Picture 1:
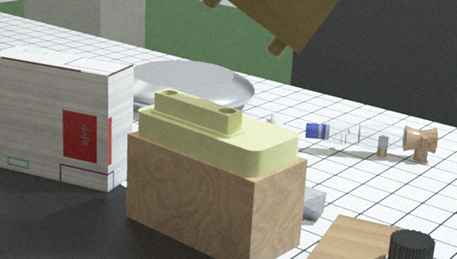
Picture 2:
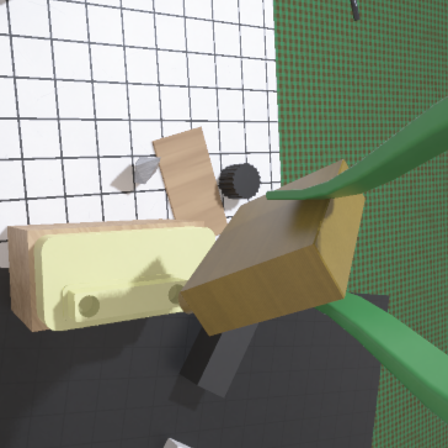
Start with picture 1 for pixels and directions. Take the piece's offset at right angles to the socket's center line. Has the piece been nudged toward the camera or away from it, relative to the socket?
Away from it

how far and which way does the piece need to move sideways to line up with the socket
20.9 mm left

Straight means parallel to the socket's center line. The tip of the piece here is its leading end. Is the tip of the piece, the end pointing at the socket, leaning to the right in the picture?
No
